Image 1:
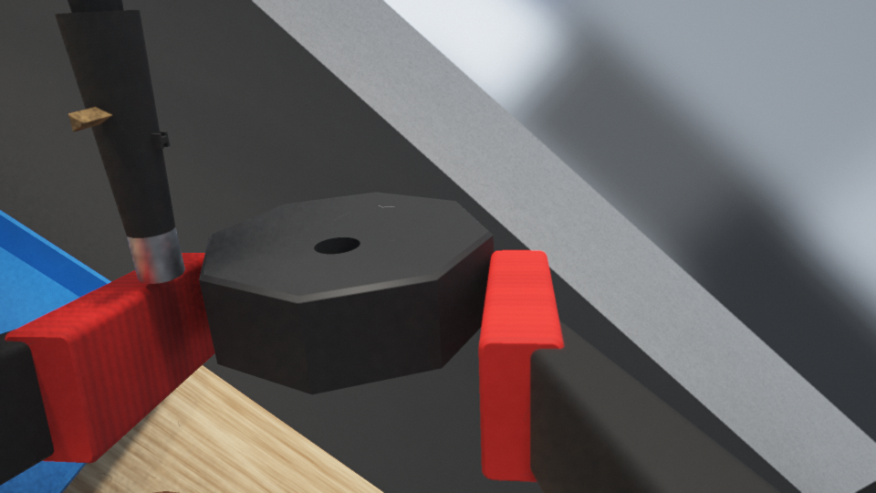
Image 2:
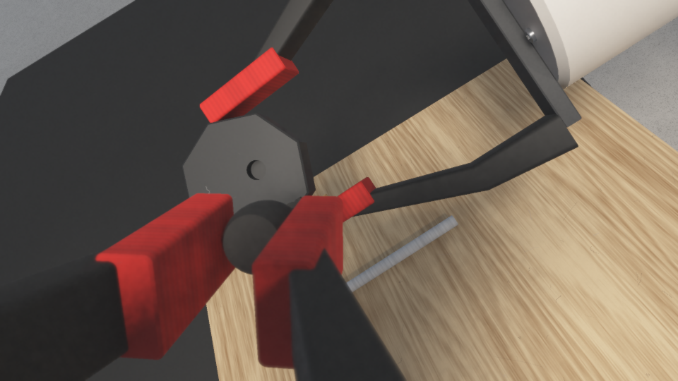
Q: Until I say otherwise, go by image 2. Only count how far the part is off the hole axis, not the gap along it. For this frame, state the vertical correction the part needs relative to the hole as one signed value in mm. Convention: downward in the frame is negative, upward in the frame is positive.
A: +14 mm
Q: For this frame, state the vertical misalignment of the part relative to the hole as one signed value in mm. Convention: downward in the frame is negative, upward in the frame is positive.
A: -14 mm
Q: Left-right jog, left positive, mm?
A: 24 mm
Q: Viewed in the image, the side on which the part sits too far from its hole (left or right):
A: Right
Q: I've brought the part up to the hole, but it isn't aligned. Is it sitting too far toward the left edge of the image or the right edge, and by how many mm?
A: The right edge, 24 mm
